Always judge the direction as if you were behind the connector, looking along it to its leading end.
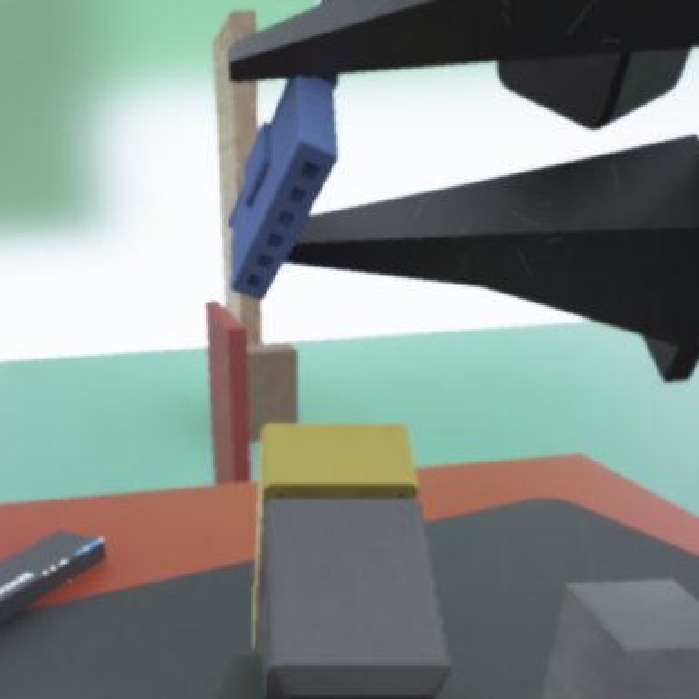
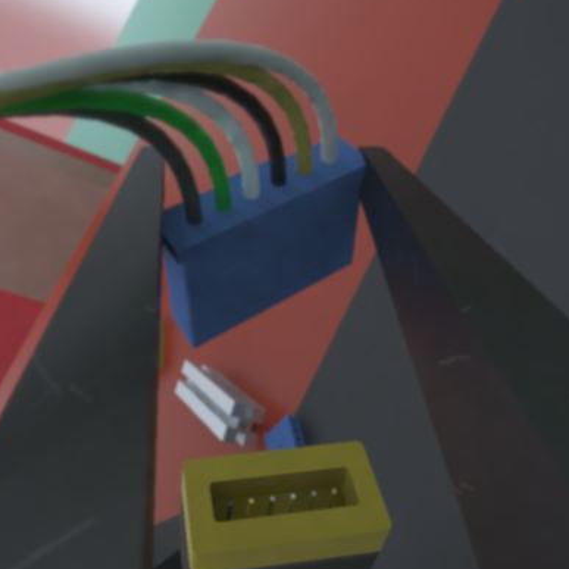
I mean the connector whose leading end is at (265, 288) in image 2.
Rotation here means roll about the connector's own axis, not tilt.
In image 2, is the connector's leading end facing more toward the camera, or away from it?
Away

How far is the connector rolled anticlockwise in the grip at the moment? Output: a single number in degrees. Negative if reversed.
+28.2

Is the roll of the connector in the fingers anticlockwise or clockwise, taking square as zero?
Anticlockwise
